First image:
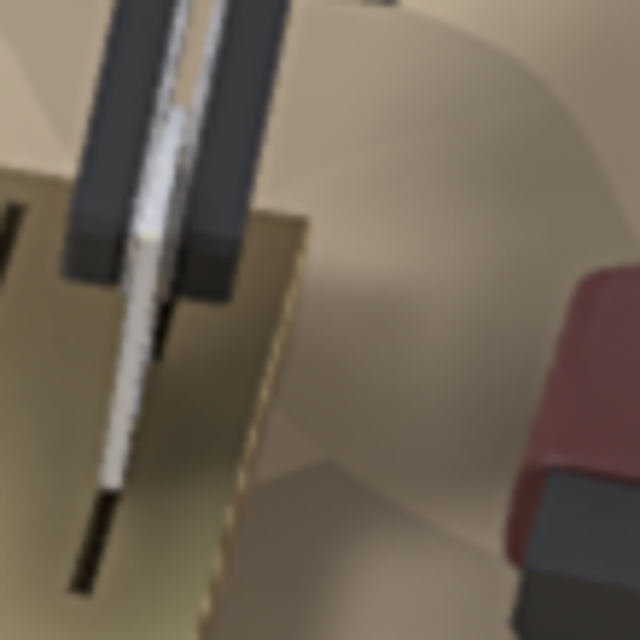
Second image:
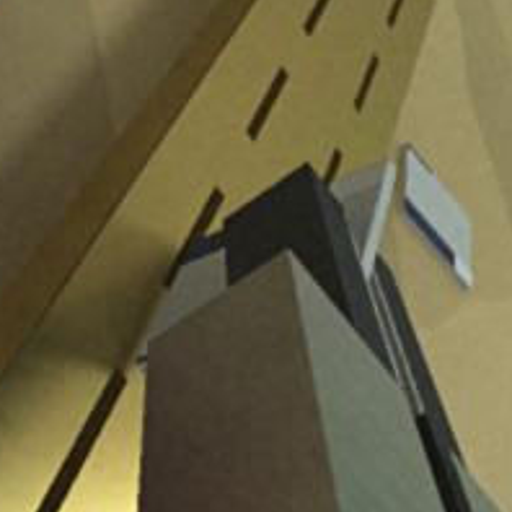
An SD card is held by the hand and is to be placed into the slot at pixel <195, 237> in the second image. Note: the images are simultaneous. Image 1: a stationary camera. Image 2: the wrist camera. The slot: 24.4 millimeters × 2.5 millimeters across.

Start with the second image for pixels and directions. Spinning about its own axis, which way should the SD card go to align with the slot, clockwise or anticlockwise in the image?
It should go clockwise.
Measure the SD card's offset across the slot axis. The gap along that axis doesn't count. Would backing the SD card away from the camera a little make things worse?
No
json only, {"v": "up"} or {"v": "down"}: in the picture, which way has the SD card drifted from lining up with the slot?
{"v": "down"}
